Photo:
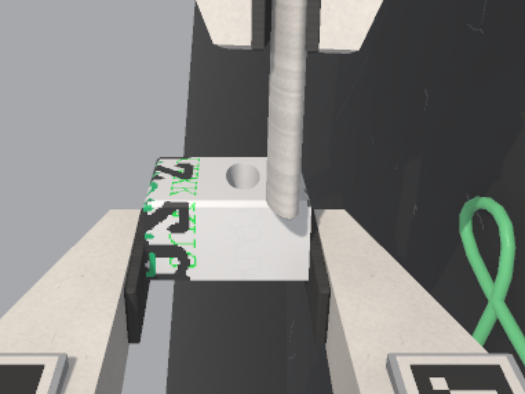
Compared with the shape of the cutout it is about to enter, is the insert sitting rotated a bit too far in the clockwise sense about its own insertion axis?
No

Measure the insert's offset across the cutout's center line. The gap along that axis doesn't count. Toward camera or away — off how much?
13.3 mm toward the camera.

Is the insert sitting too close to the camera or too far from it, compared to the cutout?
Too close

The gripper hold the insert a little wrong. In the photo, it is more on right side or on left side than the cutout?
Right side
